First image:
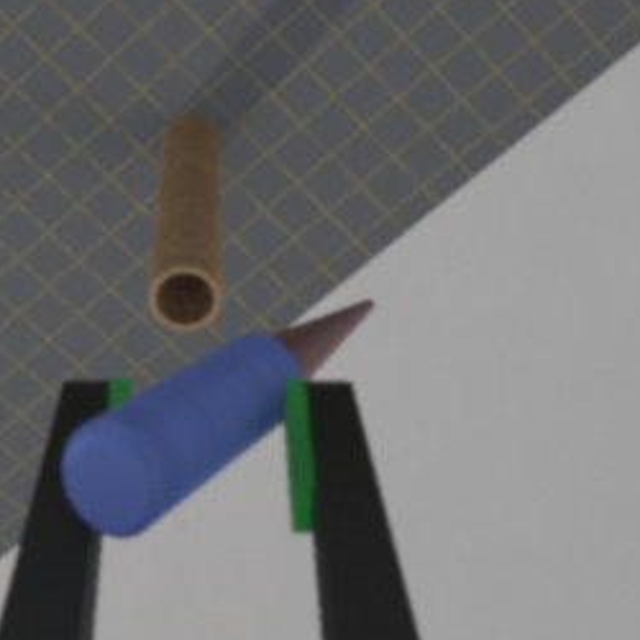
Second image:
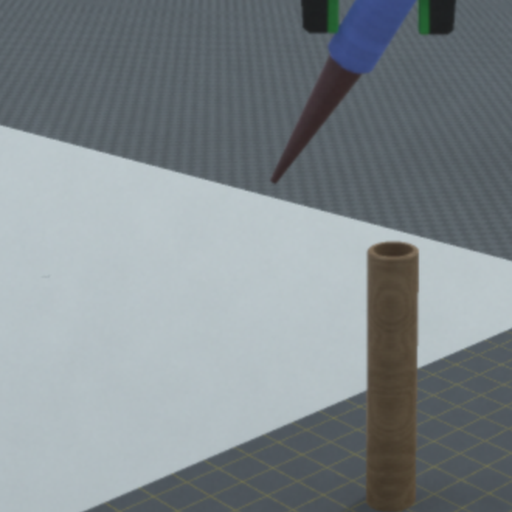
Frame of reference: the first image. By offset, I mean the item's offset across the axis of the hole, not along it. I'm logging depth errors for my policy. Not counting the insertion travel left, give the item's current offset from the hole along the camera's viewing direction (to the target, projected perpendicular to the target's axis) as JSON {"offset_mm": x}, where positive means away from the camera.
{"offset_mm": -9.8}
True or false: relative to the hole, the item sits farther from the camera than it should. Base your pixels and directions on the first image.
False
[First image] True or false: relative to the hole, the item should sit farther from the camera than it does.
True
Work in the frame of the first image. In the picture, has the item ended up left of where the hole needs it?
No
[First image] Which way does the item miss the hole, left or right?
right
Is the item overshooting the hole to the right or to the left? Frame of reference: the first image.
right
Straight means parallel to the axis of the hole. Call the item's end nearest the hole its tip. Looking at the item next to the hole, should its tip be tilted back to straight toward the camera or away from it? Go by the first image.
Its tip should be tilted back toward the camera.
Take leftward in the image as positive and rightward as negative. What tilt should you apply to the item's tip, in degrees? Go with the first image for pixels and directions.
27°
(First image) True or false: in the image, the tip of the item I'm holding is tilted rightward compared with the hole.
True
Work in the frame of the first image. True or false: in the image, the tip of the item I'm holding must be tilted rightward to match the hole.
False
